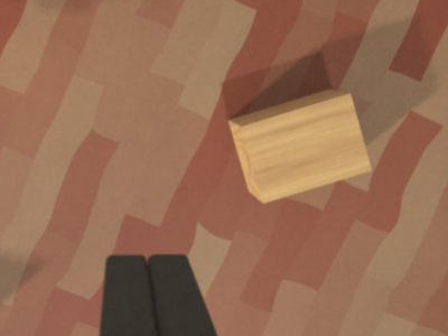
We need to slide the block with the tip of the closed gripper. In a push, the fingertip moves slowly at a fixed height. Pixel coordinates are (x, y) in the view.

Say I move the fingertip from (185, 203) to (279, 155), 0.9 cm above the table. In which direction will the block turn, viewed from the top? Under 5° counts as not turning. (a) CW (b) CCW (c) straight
c
